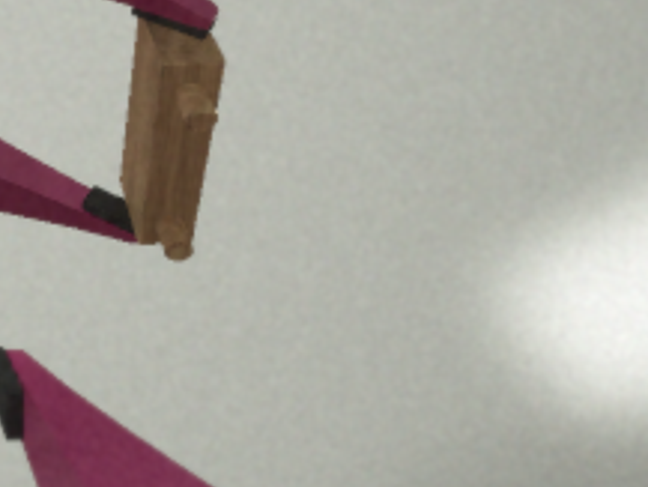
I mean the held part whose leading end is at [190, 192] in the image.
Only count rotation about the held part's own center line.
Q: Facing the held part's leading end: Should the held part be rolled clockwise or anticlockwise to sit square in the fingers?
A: Clockwise
